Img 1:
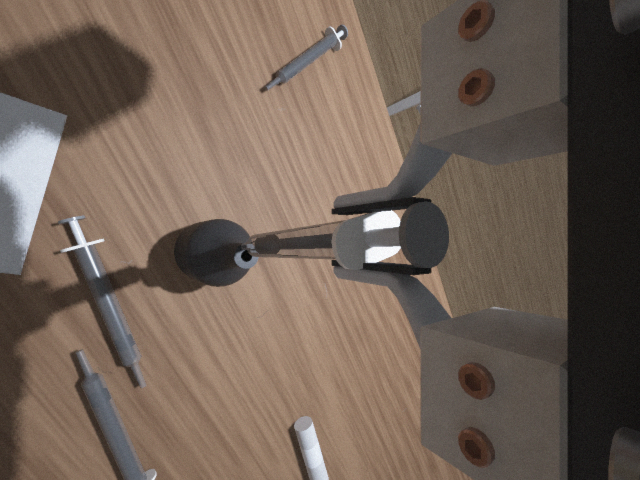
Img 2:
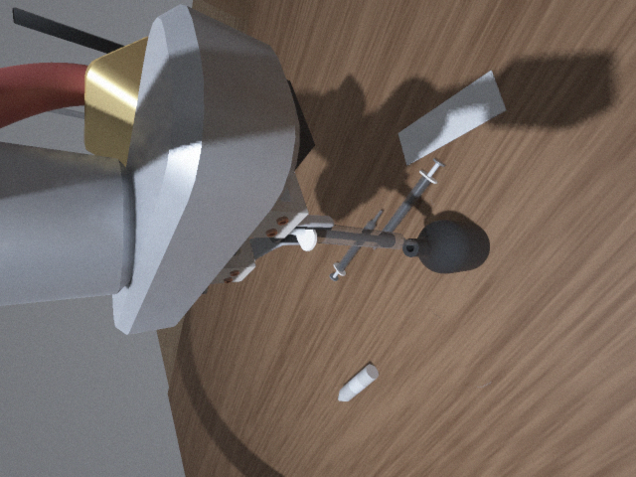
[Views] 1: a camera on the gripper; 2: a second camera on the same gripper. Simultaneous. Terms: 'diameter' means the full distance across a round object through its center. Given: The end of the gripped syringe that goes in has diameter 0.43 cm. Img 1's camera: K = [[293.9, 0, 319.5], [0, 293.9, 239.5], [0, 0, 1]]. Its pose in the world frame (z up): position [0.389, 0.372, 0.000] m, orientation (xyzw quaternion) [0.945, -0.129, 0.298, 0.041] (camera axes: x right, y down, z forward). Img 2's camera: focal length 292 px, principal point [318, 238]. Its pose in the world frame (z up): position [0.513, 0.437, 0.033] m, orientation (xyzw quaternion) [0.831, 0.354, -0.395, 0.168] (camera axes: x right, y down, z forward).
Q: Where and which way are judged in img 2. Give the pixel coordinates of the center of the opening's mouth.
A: [410, 247]
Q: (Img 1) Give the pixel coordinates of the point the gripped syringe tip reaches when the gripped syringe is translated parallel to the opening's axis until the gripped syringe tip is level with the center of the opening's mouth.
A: [244, 246]
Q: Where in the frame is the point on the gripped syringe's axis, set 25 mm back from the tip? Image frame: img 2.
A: [391, 240]
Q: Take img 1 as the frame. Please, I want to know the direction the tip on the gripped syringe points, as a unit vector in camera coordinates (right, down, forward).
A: [-0.53, 0.04, 0.85]
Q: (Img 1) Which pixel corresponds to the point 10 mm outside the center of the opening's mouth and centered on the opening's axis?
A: [254, 256]
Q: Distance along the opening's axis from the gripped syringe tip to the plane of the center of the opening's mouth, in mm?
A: 0.3 mm
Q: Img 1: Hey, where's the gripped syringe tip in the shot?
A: [244, 246]
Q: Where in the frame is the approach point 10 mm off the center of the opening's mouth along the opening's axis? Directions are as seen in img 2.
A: [401, 248]
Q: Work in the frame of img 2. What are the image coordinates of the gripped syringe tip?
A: [414, 242]
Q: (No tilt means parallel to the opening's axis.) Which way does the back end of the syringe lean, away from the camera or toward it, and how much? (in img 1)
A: Toward the camera, 3 degrees.
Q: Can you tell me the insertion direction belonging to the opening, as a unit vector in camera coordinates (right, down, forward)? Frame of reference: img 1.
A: [-0.57, 0.00, 0.82]
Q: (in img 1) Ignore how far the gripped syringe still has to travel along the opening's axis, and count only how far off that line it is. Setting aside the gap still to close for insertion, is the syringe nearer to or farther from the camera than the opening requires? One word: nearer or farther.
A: nearer
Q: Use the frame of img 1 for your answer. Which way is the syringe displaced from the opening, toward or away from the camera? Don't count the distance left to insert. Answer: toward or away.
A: toward
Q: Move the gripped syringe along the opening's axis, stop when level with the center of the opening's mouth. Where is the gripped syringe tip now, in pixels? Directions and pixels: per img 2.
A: [414, 242]
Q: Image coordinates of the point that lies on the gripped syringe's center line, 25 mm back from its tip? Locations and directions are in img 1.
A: [262, 245]
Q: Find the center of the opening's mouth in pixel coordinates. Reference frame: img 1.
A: [246, 255]
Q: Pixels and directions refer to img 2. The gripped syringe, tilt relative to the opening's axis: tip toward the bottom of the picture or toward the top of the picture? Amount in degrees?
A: Down, 4°
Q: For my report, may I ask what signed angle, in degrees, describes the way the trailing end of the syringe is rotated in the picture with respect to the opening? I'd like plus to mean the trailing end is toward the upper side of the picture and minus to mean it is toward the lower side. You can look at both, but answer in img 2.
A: +4°
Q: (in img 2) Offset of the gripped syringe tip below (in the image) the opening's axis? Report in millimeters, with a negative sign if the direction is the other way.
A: -3.2
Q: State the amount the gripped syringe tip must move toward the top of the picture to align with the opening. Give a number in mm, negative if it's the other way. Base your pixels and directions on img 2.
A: -3.2
